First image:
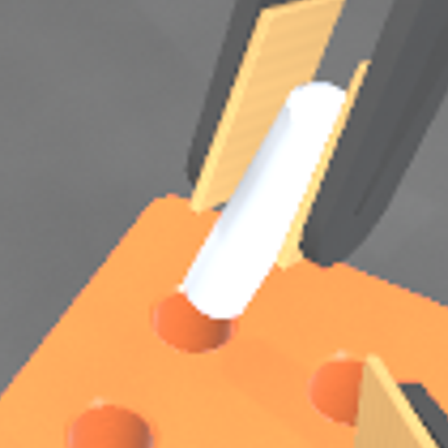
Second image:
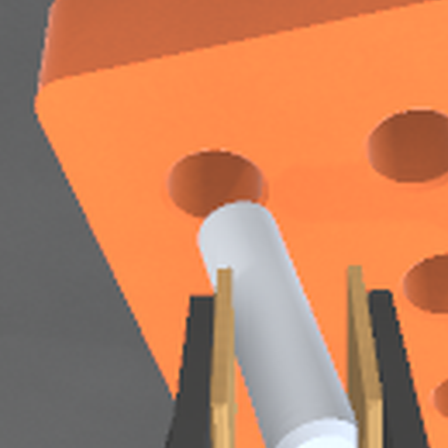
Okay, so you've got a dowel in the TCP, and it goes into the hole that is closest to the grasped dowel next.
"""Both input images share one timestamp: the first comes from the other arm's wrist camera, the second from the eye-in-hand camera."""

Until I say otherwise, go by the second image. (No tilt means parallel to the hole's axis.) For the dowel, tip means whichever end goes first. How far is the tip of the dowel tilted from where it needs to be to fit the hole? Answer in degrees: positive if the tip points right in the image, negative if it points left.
-13°
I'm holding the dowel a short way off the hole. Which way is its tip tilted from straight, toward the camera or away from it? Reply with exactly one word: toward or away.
away
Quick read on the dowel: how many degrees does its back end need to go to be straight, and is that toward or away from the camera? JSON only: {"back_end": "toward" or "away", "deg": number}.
{"back_end": "away", "deg": 8}
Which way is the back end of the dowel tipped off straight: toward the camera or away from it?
The back end is tipped toward the camera.
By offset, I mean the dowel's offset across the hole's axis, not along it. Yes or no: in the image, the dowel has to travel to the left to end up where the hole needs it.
Yes
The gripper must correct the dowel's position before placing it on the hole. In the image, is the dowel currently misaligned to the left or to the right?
To the right
